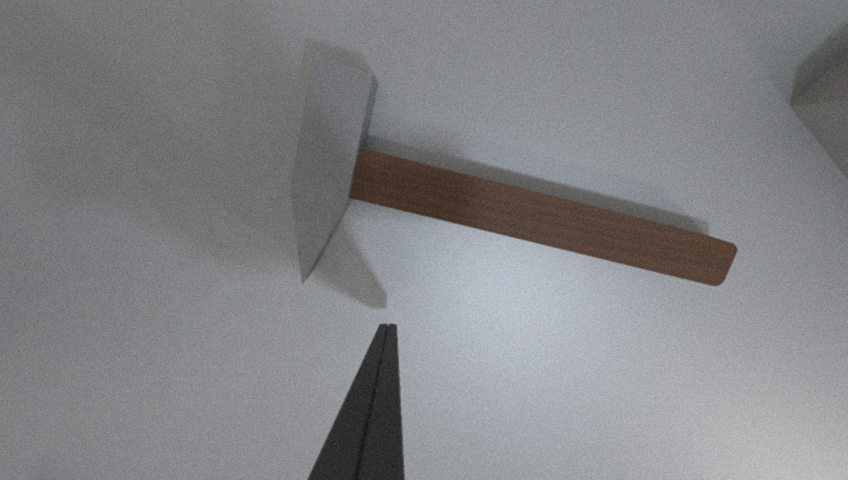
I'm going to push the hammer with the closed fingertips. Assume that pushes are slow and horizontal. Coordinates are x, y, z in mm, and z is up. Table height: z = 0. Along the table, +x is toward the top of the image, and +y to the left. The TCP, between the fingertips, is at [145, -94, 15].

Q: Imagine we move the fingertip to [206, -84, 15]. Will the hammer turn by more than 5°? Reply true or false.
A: false

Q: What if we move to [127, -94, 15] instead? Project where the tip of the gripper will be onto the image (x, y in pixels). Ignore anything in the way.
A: [389, 369]

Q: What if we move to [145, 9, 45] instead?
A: [65, 373]
